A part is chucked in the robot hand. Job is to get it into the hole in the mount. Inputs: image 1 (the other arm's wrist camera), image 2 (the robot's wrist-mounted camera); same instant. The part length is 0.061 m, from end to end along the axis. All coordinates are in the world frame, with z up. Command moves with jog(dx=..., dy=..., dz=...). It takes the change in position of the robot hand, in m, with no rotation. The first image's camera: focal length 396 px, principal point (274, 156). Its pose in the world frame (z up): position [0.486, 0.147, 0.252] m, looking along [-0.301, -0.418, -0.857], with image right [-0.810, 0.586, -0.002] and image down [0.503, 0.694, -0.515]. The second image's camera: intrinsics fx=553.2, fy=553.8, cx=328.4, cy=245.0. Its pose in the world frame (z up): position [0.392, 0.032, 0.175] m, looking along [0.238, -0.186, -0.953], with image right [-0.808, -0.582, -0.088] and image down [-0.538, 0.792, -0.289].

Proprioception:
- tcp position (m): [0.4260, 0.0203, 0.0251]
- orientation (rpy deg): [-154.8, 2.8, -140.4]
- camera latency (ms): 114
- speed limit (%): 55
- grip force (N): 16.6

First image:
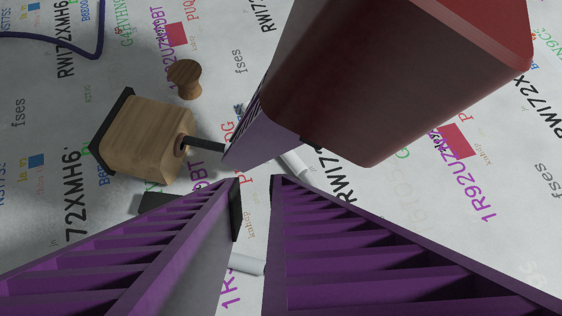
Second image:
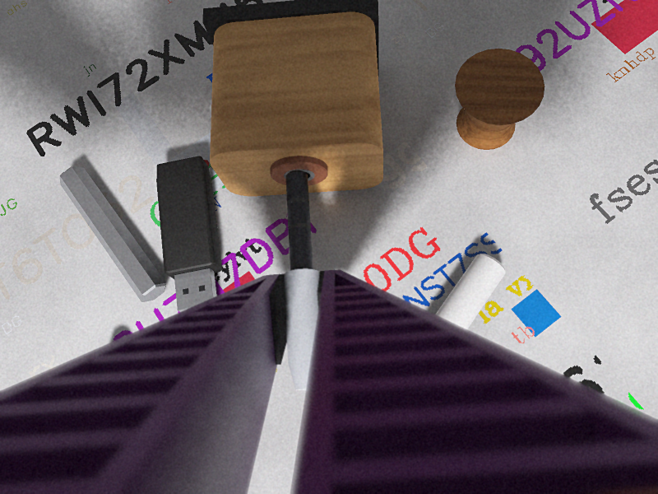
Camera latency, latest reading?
114 ms
